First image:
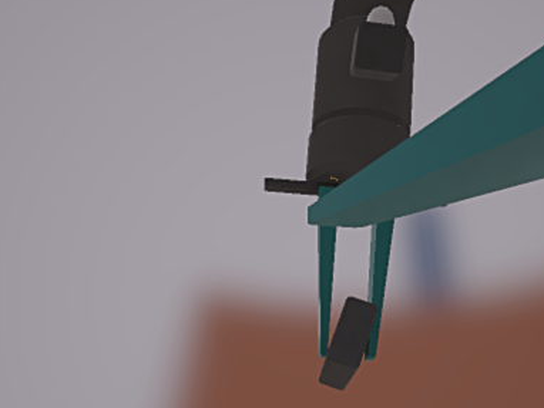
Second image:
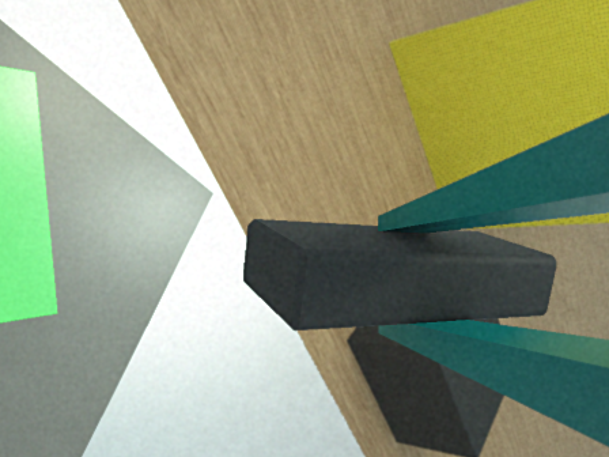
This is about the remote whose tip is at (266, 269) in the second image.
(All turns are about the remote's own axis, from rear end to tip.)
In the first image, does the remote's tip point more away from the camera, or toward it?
Toward

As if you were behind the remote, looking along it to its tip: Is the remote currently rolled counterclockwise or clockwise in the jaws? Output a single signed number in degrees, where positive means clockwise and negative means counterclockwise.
-16

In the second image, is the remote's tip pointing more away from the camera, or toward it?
Toward

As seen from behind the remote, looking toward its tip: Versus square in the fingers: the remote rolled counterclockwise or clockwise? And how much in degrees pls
16° counterclockwise
